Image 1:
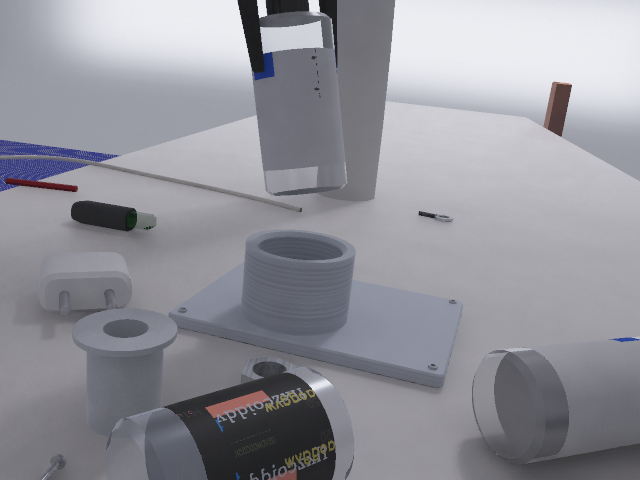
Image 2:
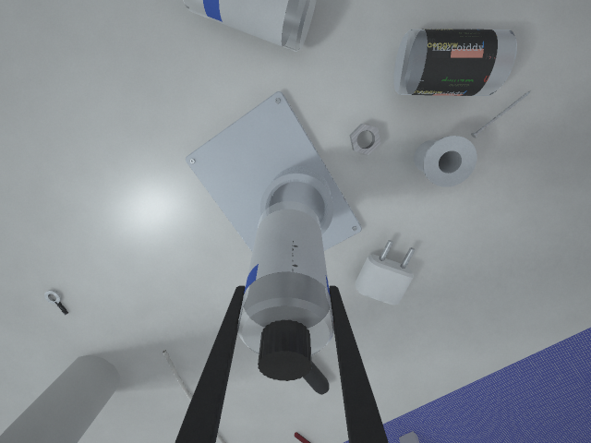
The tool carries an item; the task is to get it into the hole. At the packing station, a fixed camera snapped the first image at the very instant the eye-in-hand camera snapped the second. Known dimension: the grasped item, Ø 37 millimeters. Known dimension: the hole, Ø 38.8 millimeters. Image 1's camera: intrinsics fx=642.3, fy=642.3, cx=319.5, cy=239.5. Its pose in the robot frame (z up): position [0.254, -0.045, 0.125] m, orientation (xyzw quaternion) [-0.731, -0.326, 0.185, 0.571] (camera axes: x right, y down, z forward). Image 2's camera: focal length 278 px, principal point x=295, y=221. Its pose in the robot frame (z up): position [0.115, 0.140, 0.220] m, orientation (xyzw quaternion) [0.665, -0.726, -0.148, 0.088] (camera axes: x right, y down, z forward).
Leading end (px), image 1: x=306, y=190
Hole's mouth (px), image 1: x=301, y=244
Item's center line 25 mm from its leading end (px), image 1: x=301, y=135
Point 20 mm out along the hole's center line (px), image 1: x=305, y=202
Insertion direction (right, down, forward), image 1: [-0.10, 0.95, 0.28]
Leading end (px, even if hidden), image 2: x=289, y=226
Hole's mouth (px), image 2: x=296, y=210
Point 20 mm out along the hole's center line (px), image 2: x=294, y=219
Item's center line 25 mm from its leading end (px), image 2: x=288, y=252
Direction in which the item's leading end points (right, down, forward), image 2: [0.00, -0.54, 0.84]
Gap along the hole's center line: 24.4 mm
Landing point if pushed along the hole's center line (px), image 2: x=292, y=213
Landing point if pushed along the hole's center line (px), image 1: x=301, y=242
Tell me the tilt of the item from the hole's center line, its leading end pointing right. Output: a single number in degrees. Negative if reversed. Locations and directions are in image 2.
-7
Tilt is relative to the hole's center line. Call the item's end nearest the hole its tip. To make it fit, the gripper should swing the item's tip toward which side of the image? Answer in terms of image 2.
Right
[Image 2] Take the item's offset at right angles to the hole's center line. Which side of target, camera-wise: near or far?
Far.
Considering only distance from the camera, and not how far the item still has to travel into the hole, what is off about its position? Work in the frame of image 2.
It is too far from the camera
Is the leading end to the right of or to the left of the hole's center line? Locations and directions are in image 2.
Left
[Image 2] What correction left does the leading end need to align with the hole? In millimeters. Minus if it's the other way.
-2.0
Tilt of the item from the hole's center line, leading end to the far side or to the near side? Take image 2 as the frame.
Near side
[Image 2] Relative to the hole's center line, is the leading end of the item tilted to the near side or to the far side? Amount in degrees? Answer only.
12° to the near side
